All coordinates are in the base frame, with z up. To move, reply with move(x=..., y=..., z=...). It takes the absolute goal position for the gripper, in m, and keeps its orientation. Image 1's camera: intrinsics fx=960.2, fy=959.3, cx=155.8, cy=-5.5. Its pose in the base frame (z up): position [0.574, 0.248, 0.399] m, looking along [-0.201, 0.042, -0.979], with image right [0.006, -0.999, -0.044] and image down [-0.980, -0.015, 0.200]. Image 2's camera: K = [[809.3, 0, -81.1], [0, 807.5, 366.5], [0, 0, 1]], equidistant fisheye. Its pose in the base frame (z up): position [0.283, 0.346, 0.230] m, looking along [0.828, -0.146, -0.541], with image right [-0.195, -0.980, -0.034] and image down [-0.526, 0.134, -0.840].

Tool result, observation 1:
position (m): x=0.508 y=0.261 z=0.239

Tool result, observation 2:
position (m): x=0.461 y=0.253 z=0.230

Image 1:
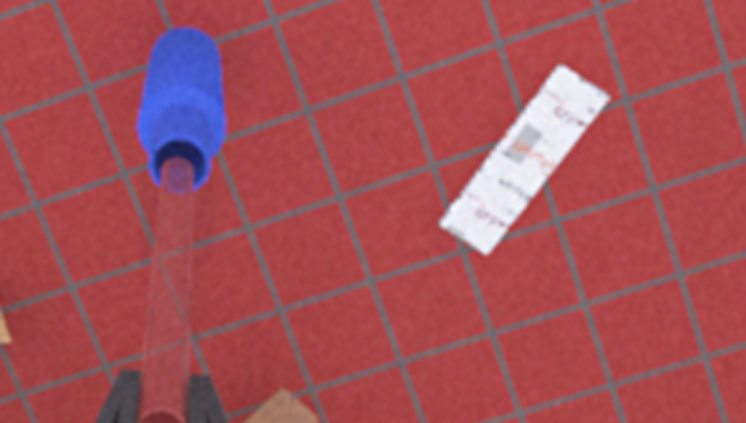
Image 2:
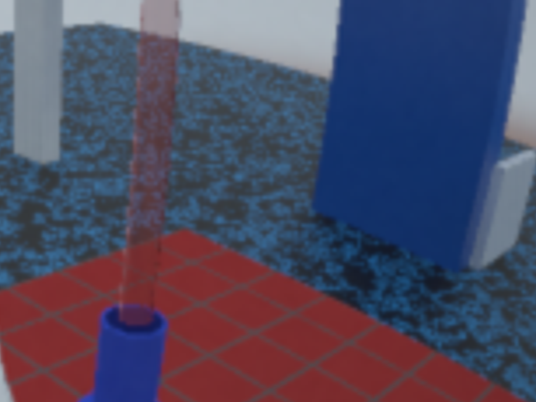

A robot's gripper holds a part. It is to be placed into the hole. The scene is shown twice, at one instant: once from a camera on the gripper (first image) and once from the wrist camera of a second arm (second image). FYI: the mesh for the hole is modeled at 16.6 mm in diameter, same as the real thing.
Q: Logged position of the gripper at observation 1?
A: x=0.508 y=0.261 z=0.239
